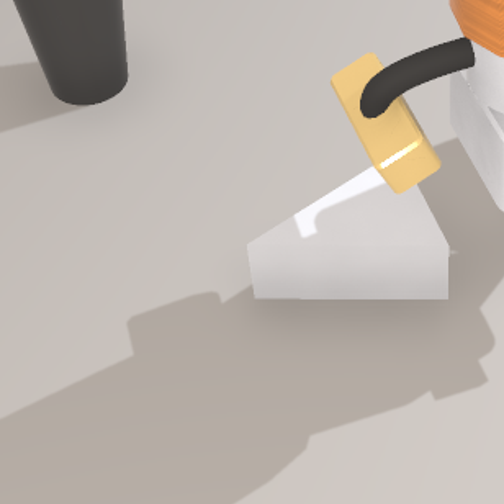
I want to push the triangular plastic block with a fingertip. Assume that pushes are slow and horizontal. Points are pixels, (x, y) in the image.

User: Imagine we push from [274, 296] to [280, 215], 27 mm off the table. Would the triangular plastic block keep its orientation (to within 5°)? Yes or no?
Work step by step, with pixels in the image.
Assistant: In the image, it goes mostly up.
The center of mass is at [366, 239]. Projected to the push's height, it's at [366, 231].
The push's line passes left of the center of mass.
Pushing up, left of the center of mass, turns it clockwise.
Answer: No
